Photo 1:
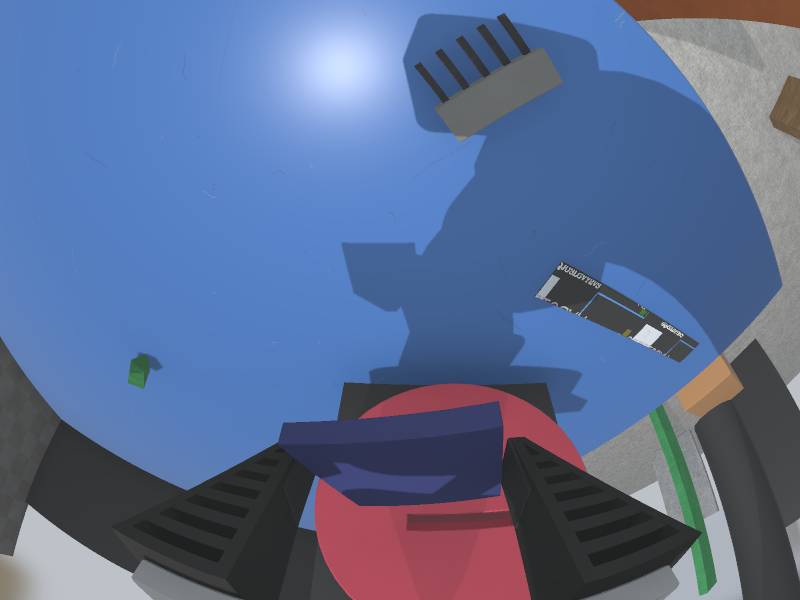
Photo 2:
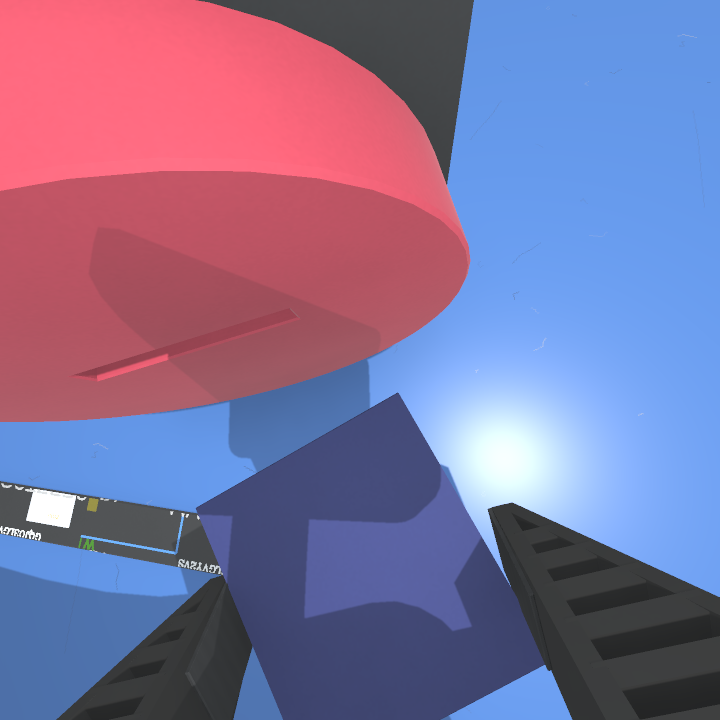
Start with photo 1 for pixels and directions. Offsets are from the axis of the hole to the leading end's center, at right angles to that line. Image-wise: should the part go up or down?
Down
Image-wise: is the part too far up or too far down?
Too far up
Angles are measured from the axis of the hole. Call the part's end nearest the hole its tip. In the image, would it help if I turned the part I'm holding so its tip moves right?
No
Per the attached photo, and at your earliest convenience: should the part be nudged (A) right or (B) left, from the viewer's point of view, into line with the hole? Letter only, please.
A
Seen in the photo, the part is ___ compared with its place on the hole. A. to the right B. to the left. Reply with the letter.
B
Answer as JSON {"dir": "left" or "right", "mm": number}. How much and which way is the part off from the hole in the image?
{"dir": "left", "mm": 17.9}
